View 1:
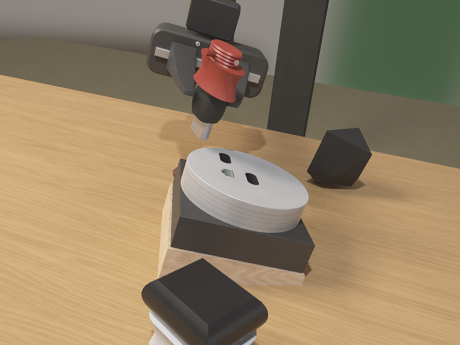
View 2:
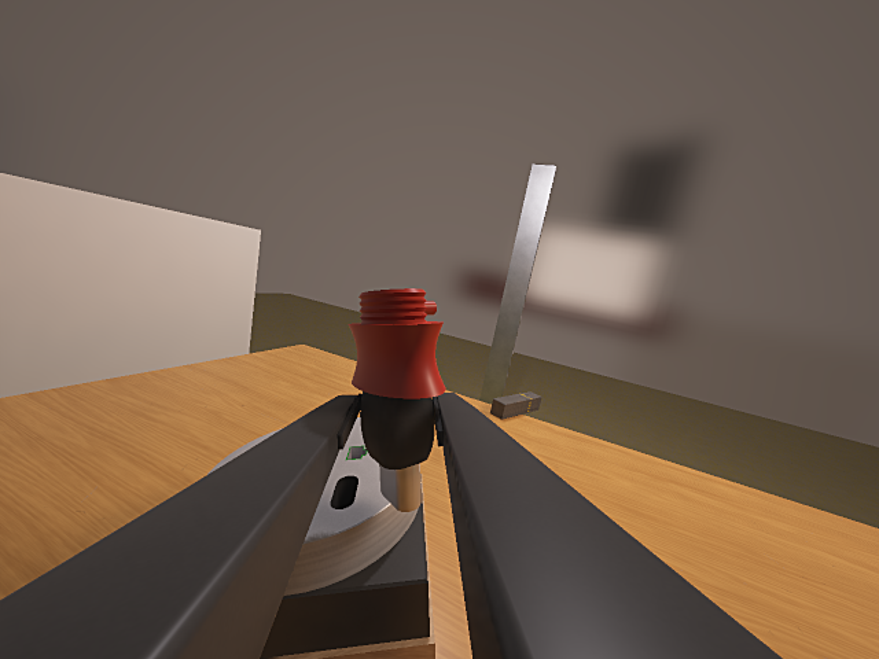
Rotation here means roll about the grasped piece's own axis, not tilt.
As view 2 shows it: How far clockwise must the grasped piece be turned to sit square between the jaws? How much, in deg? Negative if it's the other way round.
30
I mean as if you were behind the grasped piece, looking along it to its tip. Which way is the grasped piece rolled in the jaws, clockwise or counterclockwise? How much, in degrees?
30° counterclockwise
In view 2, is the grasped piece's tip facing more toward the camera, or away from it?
away
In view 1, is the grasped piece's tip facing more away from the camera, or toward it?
away
